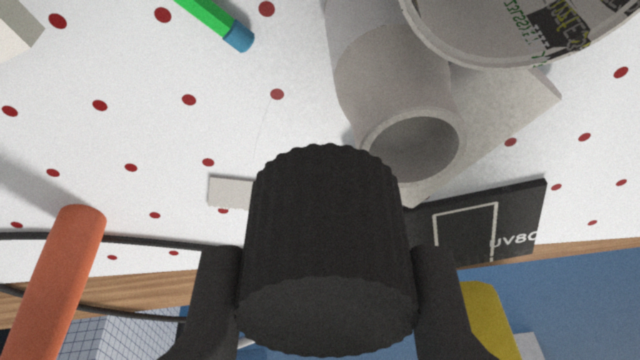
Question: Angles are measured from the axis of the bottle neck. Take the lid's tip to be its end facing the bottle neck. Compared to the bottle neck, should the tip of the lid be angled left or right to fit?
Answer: Left.
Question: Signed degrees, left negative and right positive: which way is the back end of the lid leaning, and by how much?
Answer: -4°
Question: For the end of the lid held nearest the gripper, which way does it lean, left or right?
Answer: left
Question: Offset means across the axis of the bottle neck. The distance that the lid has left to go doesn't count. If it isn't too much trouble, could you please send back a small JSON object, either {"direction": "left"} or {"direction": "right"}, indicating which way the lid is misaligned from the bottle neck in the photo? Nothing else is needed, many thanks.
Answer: {"direction": "left"}
